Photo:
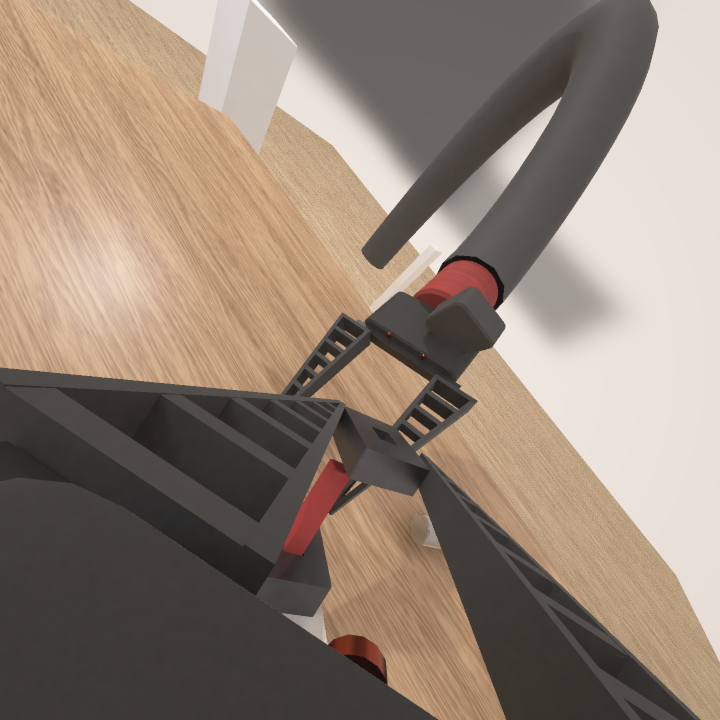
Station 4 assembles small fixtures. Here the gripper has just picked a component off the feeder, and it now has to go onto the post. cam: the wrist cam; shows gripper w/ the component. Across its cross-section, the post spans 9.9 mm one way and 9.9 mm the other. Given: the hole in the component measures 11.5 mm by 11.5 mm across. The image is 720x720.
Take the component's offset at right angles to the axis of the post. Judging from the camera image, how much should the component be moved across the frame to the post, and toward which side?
10 mm toward the left
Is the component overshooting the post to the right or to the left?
right
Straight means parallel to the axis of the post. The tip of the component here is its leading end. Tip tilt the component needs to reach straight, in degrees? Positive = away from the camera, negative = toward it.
-7°
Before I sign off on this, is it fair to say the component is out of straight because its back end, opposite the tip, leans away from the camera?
No
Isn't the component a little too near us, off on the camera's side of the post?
No
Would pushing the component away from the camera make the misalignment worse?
Yes
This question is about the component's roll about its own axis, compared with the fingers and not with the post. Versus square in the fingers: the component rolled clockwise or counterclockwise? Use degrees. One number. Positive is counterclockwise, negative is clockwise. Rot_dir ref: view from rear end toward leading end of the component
26
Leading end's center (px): (368,460)
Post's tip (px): (341,466)
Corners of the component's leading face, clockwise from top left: (329,428), (382,448), (414,497), (348,479)
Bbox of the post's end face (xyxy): [332, 458, 350, 474]
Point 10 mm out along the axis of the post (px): (351,449)
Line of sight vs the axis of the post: 69 deg
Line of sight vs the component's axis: 67 deg
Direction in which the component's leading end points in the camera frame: [-0.51, 0.86, 0.10]
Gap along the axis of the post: 9 mm
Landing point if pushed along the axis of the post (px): (359,476)
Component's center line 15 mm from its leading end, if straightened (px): (384,435)
